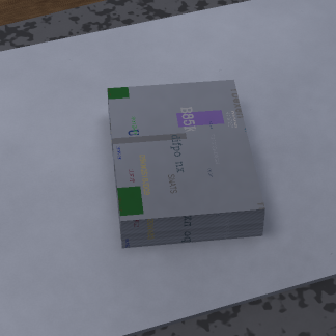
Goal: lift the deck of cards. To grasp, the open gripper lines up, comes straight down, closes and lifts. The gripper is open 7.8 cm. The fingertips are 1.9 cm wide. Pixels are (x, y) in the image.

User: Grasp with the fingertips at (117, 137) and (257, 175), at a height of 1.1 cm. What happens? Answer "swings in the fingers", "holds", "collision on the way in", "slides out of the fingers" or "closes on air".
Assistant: collision on the way in
